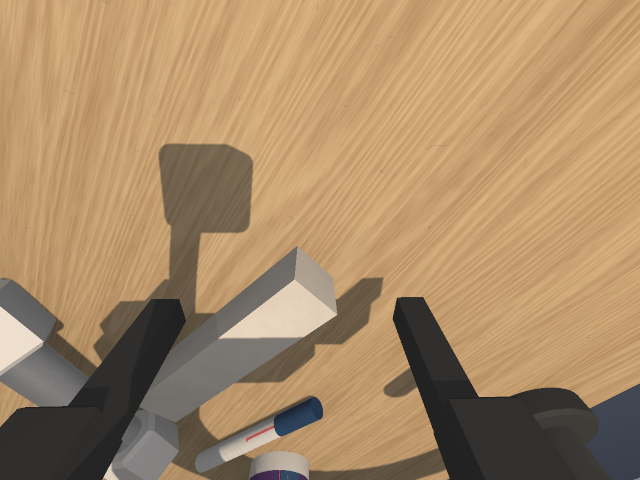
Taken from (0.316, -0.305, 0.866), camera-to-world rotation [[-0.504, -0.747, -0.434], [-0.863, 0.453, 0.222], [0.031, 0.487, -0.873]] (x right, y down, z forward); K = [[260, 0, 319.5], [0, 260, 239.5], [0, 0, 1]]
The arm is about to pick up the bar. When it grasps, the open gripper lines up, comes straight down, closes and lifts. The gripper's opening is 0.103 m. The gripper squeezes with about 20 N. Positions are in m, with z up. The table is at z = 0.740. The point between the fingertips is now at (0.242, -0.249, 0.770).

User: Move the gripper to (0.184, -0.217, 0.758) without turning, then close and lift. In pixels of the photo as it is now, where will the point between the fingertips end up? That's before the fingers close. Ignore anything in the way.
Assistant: (300, 369)

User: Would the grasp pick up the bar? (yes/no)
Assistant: no

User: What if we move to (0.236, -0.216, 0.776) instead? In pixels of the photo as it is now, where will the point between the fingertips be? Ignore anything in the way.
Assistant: (242, 348)

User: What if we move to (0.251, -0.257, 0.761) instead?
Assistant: (296, 277)

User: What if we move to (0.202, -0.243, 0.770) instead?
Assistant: (321, 357)

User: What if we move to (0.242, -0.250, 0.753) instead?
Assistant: (294, 284)

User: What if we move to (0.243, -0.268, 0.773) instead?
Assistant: (324, 294)
